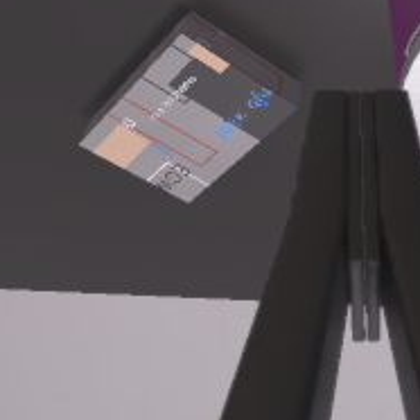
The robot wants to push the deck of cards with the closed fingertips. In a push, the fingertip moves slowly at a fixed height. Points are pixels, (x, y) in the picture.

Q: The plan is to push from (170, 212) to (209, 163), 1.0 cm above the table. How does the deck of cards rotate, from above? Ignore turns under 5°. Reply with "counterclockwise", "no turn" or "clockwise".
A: counterclockwise

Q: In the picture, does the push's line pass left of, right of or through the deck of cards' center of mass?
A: Right of it
